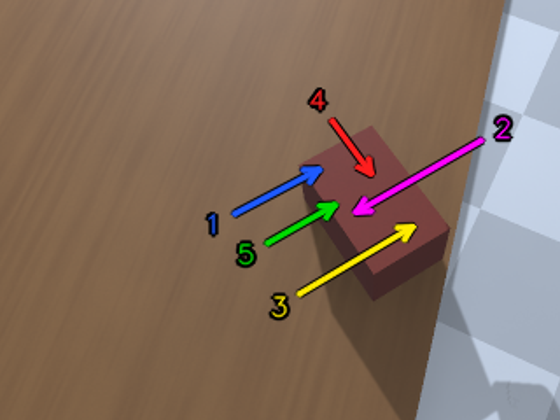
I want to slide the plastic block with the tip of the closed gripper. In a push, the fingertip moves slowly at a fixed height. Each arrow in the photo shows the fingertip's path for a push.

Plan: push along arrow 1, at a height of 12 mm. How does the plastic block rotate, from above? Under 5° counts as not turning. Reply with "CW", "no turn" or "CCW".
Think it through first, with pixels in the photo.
The push goes from (234, 213) to (319, 169).
In the photo, it goes mostly right.
The center of mass is at (372, 212).
The push's line passes above the center of mass.
Pushing right, above the center of mass, turns it clockwise.
Answer: CW
